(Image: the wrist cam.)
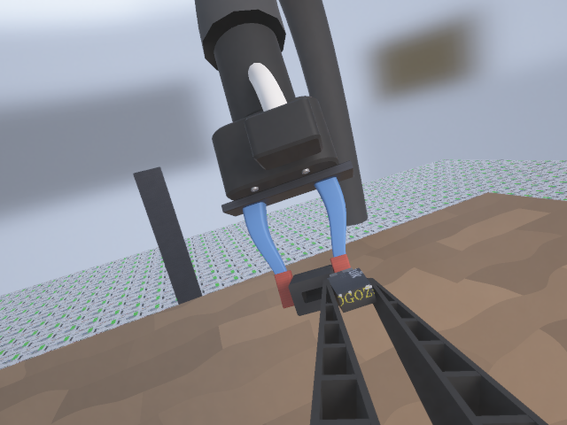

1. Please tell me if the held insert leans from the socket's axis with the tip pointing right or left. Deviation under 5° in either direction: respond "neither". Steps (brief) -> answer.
Tip at x=341, y=275
30 mm back along its center line: x=351, y=290
If it were straight, that would be at x=343, y=292
The difference has a component of 8.7 px right
At about 2.12 px/mm, that's 8.7 / 2.12 = 4.1 mm
Its back end leans asin(4.1 / 30) = 8° that way, so its tip points left
So: Left
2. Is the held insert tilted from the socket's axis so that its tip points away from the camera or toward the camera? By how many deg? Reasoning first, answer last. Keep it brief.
Tip at x=341, y=275
30 mm back along its center line: x=351, y=290
If it were straight, that would be at x=343, y=292
The difference has a component of 2.8 px toward the camera
At about 2.03 px/mm, that's 2.8 / 2.03 = 1.4 mm
Its back end leans asin(1.4 / 30) = 3° that way, so its tip points away from the camera
So: Away, 3°
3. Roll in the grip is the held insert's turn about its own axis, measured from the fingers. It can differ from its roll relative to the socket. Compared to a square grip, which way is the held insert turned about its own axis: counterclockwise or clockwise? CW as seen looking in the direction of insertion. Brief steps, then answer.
Across its tip, its midline runs from x=331, y=279 to x=352, y=272
Square in the fingers, that would run from x=330, y=276 to x=353, y=275
So it's rolled about 16° counterclockwise
So: Counterclockwise
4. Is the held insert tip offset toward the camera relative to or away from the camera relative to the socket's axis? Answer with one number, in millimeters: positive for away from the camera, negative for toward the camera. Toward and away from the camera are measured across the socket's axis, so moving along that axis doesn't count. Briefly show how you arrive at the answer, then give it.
Tip at x=341, y=275, socket at x=314, y=294
Gap along the axis ≈ 1.7 mm
Pushed straight in, it lands at x=341, y=275
Its miss has a component of 23.1 px toward the camera
Scale that way ≈ 1.66 px/mm
Offset = 23.1 / 1.66 = 13.9 mm
So: -13.9
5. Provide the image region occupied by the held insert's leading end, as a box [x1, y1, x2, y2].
[329, 267, 354, 284]
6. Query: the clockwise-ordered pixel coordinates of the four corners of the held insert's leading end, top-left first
x=329, y=274, x=351, y=267, x=354, y=277, x=332, y=284
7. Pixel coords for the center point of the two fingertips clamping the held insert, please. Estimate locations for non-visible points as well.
x=347, y=285
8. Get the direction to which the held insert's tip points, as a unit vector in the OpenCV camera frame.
[0.03, -0.03, 1.00]
